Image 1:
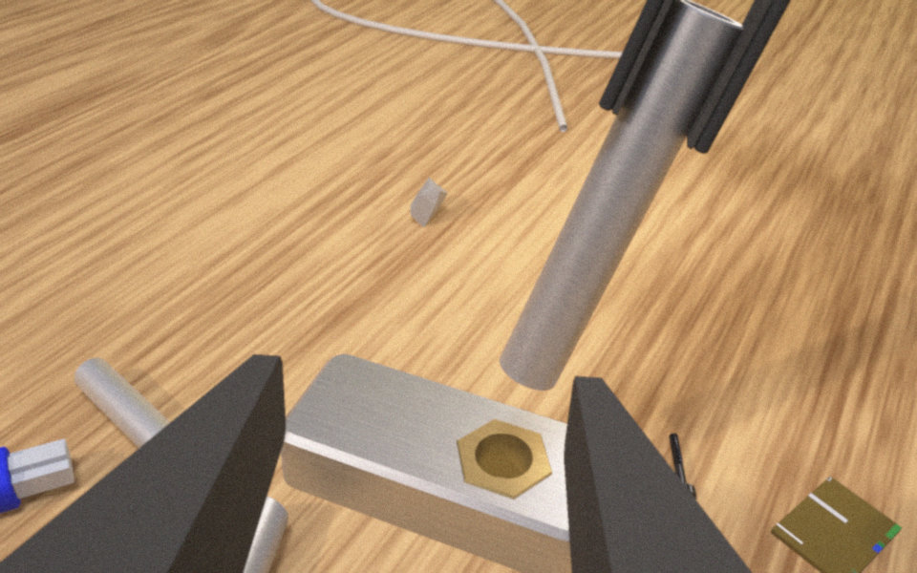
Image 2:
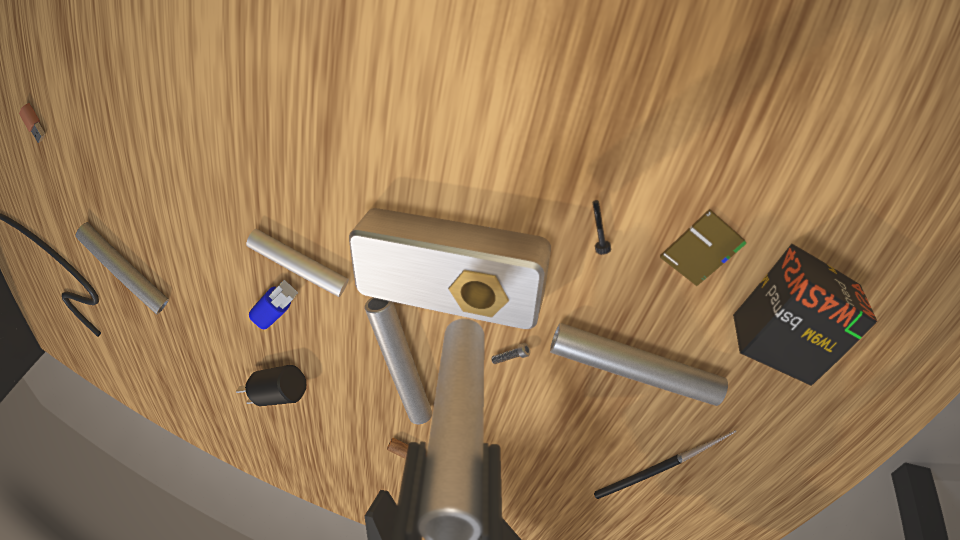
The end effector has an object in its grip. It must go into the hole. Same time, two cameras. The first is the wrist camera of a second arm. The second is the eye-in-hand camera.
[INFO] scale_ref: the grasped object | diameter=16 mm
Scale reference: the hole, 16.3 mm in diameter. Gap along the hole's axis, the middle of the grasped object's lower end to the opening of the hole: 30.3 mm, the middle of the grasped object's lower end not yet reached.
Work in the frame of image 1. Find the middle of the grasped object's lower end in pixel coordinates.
(527, 370)
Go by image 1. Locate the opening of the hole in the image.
(503, 455)
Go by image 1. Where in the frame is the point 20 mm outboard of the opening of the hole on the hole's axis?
(510, 405)
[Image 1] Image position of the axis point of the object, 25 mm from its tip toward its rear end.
(567, 291)
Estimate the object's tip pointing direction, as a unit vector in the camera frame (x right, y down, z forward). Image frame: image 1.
[-0.36, 0.82, 0.45]
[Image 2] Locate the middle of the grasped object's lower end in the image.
(464, 336)
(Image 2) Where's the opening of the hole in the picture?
(478, 295)
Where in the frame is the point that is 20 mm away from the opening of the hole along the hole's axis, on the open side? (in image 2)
(465, 325)
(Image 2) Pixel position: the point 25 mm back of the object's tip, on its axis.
(461, 371)
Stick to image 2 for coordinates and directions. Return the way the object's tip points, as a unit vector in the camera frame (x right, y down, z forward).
[0.01, -0.39, 0.92]
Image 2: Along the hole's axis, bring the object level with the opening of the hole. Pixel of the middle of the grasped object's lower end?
(483, 289)
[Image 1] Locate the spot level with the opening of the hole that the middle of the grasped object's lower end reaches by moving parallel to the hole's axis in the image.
(516, 447)
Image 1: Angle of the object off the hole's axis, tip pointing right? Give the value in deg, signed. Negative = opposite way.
-16
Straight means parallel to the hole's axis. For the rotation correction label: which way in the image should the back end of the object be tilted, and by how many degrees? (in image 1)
Left, 16°
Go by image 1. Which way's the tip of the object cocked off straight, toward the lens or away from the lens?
Toward
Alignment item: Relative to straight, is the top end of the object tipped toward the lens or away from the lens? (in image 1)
The top end is tipped 13° away from the lens.
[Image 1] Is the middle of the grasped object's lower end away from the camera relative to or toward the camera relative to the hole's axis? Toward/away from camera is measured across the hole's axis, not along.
Away
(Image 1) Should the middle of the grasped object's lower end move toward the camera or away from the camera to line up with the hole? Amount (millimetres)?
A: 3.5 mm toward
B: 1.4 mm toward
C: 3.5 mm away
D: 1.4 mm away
A
